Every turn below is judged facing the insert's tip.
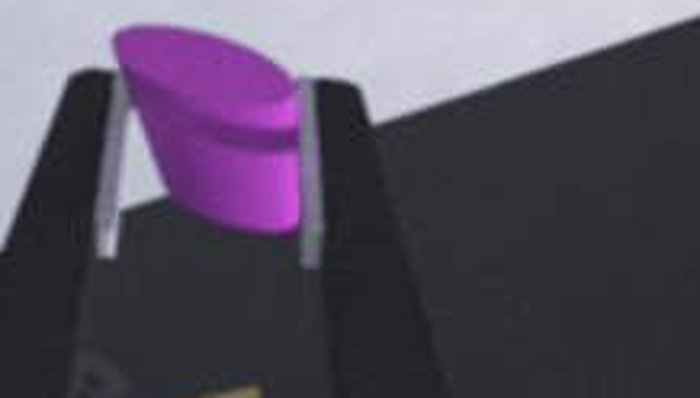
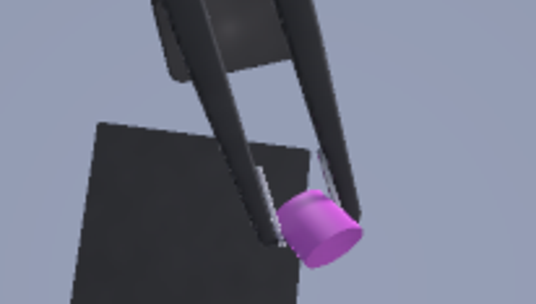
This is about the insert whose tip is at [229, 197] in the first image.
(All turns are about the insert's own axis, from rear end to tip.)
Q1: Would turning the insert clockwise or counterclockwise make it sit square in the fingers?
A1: clockwise
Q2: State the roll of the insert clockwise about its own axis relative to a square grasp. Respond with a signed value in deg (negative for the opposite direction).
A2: -16
